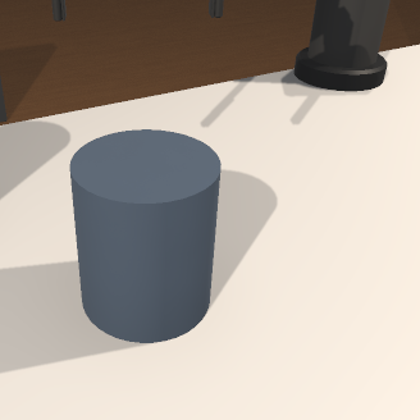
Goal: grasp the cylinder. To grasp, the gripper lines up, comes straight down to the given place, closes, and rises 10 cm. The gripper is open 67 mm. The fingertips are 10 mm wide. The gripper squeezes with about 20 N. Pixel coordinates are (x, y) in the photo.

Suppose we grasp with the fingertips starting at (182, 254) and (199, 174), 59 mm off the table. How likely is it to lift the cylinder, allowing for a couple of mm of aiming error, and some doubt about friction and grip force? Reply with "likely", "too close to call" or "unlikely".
too close to call
